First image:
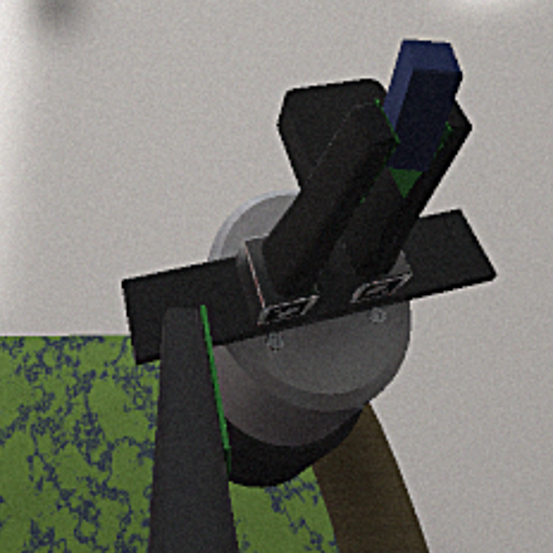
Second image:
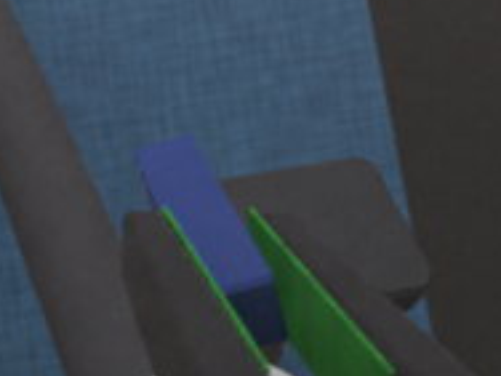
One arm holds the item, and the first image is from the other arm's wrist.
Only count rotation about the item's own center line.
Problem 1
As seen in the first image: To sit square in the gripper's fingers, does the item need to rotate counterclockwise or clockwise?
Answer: Counterclockwise
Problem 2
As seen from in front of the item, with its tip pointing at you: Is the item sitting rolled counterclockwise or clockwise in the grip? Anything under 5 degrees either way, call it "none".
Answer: Clockwise
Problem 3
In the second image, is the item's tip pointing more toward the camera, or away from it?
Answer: Away
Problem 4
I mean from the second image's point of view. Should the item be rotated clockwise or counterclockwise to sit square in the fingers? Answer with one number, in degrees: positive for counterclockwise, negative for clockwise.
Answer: -19.7
